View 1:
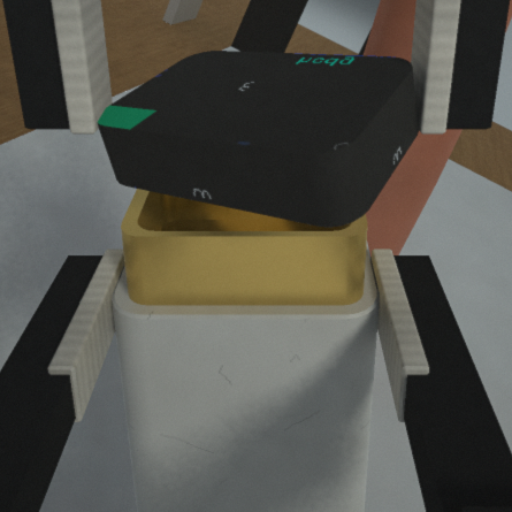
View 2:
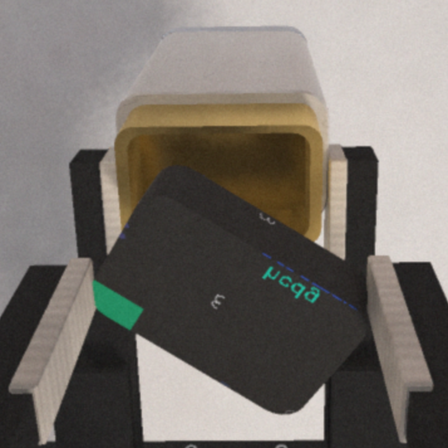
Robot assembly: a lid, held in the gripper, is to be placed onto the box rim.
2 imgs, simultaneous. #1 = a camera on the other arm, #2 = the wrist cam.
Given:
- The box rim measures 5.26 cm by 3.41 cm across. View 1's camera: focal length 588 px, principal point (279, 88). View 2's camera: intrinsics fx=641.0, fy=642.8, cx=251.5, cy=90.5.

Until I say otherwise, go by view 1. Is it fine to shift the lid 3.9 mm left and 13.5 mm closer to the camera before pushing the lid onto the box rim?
No. That move goes the wrong way. Swing the lid's tail end 10.5° right and 3.3° farther from the camera, pivoting on its leading end. Turn it 30.6° counterclockwise, as seen from its tail end. Shift the lid 3.9 mm left and 13.5 mm farther from the camera. Then push it straight on.

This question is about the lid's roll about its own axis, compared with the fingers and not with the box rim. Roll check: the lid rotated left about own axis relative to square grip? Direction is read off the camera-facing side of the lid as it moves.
Yes
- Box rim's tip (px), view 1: (247, 194)
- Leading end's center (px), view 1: (264, 152)
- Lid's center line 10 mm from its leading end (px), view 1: (254, 108)
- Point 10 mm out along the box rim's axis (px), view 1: (246, 155)
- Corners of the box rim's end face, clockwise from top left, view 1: (149, 160), (351, 160), (371, 236), (115, 236)
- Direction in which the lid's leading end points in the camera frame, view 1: [0.18, 0.90, 0.40]
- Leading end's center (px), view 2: (236, 272)
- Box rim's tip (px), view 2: (219, 188)
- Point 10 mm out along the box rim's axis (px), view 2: (217, 206)
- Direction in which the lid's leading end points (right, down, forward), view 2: [0.19, -0.36, 0.92]
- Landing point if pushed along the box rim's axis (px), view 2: (238, 234)
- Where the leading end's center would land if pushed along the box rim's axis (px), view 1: (265, 226)
